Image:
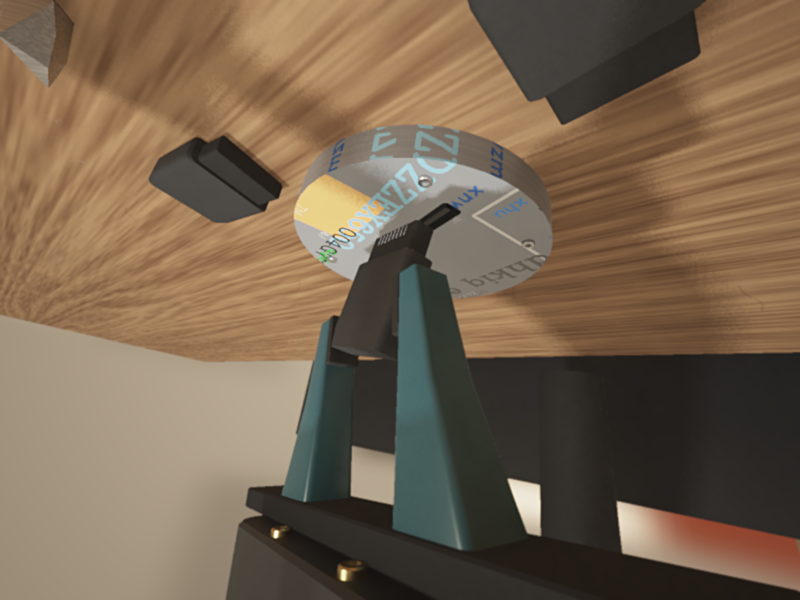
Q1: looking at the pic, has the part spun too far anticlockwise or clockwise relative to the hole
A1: clockwise

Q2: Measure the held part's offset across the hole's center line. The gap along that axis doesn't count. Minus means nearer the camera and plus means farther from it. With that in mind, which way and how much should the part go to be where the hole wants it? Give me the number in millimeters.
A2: +4.3 mm

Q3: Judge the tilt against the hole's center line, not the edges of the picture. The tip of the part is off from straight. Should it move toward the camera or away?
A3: away

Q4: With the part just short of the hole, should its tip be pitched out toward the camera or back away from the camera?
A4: Back away from the camera

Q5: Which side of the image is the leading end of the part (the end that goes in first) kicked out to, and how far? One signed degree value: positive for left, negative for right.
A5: -10°

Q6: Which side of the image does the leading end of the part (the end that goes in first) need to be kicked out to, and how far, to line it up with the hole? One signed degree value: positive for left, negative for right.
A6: 10°

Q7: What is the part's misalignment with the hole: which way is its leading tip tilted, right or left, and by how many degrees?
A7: Right, 10 degrees

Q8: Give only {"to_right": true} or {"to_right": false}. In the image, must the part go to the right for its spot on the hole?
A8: {"to_right": true}

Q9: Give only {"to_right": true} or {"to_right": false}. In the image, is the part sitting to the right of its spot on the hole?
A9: {"to_right": false}
